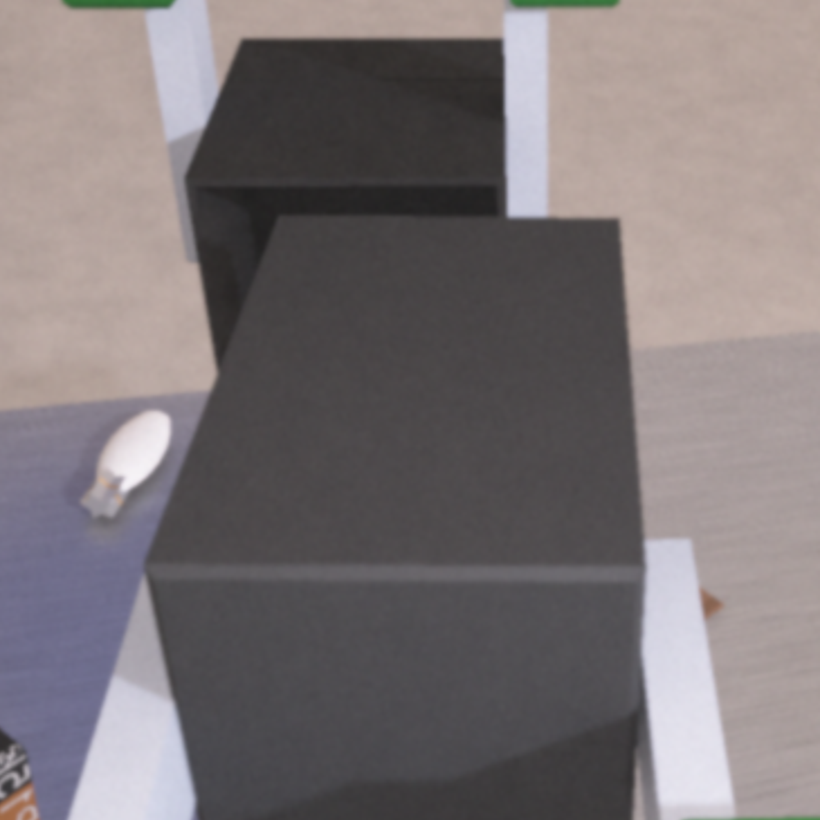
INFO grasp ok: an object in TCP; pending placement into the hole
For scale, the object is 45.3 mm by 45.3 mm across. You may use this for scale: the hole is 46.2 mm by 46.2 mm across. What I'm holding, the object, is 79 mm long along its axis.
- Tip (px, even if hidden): [456, 363]
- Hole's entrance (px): [358, 319]
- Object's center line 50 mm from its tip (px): [430, 576]
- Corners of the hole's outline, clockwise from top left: [194, 186], [497, 185], [503, 435], [235, 438]
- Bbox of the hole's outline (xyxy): [194, 185, 503, 438]
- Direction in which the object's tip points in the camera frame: [-0.01, -0.60, 0.80]
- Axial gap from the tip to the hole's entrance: 29.7 mm
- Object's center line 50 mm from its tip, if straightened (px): [445, 589]
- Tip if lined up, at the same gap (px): [342, 420]
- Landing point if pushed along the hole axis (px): [461, 265]
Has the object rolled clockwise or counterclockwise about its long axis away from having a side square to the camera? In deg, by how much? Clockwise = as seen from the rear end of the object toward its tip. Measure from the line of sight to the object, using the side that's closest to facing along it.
Counterclockwise, 8.3°
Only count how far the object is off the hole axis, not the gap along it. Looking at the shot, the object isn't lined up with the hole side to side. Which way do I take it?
Left
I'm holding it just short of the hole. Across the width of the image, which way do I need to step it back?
To the left.
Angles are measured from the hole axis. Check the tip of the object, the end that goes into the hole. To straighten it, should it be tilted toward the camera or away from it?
Toward the camera
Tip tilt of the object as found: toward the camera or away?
As found, the tip is tilted 1.8° away from the camera.
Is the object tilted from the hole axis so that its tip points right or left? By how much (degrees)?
Right, 2.2°
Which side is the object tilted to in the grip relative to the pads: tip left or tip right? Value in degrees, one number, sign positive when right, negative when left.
1.8
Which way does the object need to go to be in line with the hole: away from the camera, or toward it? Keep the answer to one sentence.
It needs to go away from the camera.
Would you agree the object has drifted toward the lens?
Yes
